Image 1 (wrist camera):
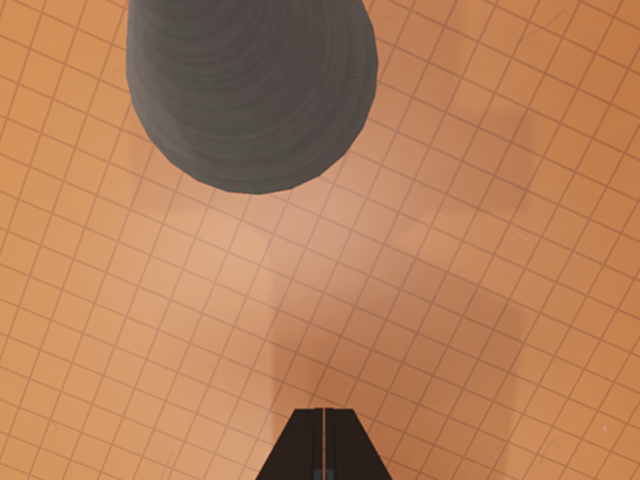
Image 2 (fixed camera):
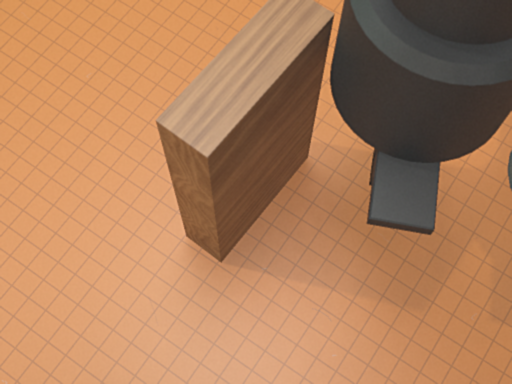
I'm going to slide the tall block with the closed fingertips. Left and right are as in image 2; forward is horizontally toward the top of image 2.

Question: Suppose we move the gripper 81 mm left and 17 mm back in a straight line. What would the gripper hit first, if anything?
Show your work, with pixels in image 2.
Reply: Path of the gripper's tip: (379, 172) to (194, 206)
Height above the table: 11 mm to 11 mm
After 4 mm, the body of the gripper hits the tall block at (332, 17).
Answer: The tall block
